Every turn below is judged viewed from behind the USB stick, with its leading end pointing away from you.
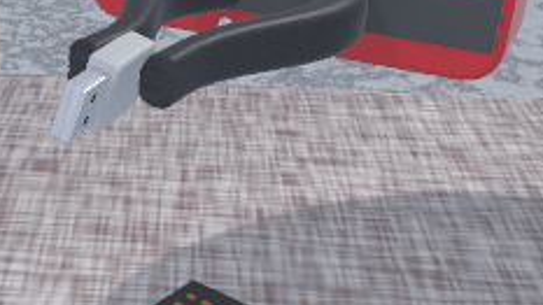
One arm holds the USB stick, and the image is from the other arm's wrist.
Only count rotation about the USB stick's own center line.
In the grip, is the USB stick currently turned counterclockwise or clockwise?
Counterclockwise
